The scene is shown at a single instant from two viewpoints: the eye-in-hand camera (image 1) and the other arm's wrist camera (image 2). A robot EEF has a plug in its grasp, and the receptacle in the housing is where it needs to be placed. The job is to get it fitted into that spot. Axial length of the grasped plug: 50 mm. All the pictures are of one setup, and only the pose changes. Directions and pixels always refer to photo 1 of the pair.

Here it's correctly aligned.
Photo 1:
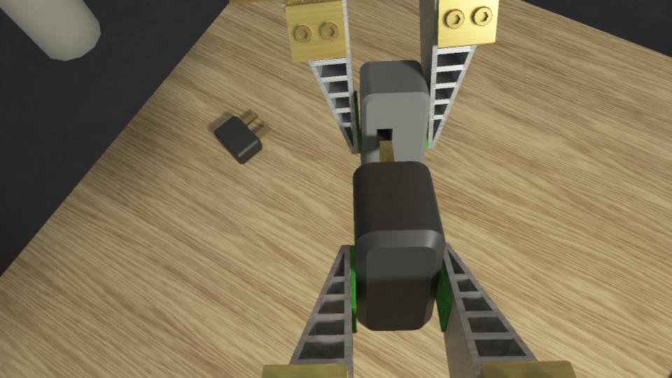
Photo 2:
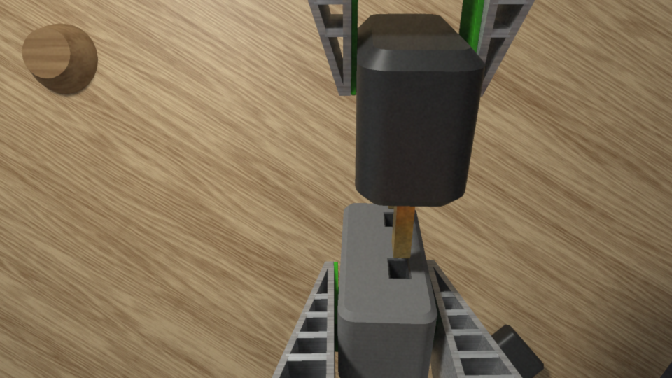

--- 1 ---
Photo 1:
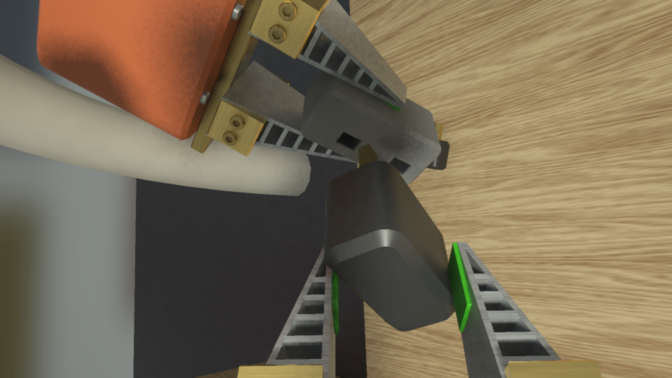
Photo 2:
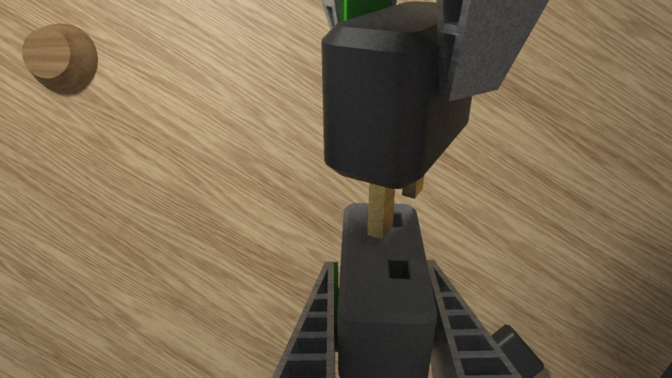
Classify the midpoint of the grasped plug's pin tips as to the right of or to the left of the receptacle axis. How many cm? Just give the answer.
Right, 0.25 cm
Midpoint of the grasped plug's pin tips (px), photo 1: (383, 172)
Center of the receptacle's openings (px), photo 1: (374, 154)

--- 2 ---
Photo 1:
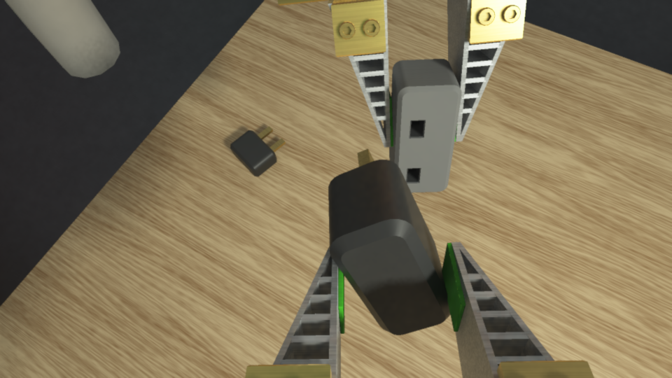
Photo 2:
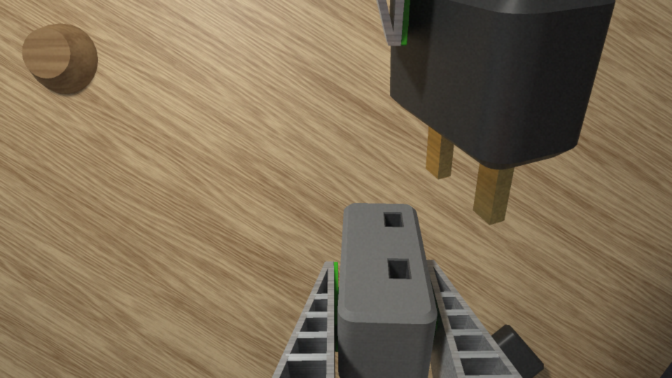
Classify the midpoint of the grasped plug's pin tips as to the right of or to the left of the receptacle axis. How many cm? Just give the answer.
Left, 1.50 cm
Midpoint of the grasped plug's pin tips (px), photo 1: (378, 179)
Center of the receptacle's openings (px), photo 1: (415, 153)

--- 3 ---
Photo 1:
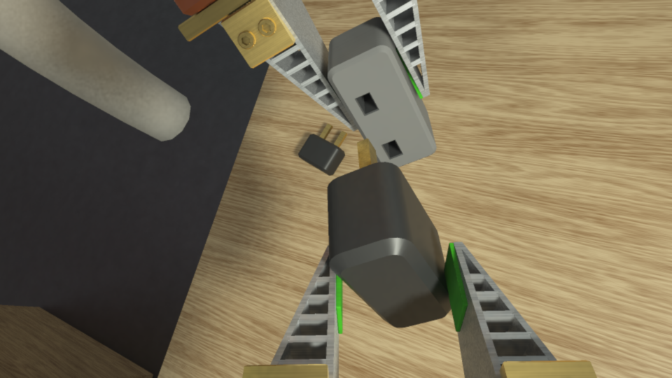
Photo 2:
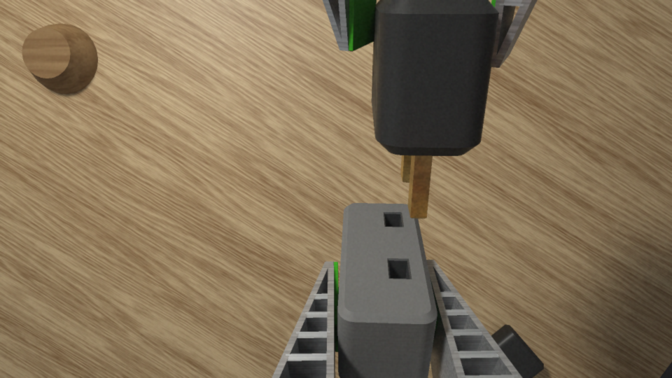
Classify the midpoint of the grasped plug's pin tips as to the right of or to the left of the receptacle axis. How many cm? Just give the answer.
Left, 0.16 cm
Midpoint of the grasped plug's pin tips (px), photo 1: (379, 165)
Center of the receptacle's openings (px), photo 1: (380, 128)

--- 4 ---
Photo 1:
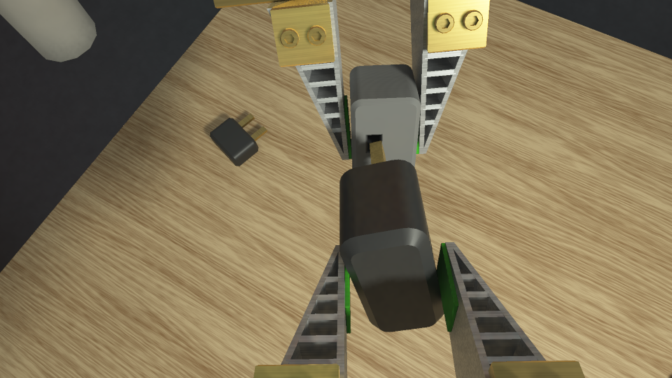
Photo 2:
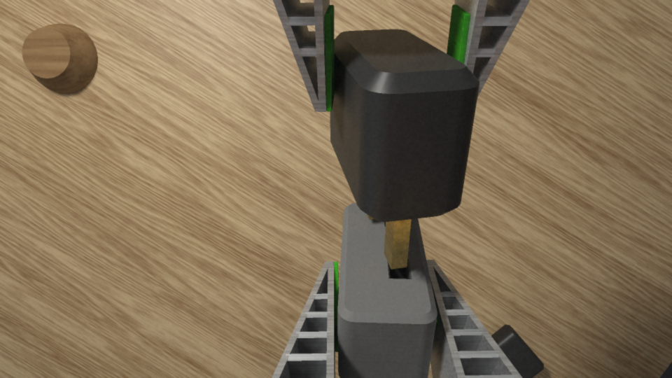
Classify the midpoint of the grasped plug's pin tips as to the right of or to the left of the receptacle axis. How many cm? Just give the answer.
Right, 0.35 cm
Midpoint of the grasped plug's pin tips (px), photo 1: (383, 171)
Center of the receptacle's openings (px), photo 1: (373, 168)

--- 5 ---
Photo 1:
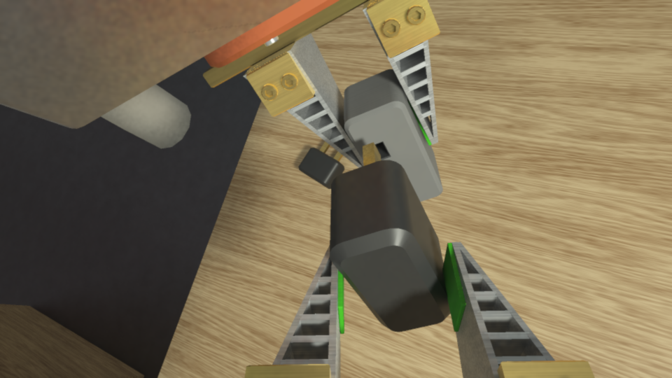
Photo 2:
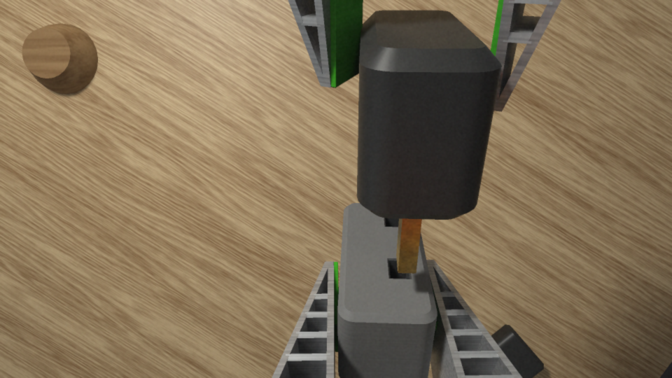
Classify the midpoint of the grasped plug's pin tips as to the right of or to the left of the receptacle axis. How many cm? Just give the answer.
Left, 0.28 cm
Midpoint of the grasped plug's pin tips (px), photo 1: (383, 172)
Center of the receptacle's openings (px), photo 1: (391, 172)
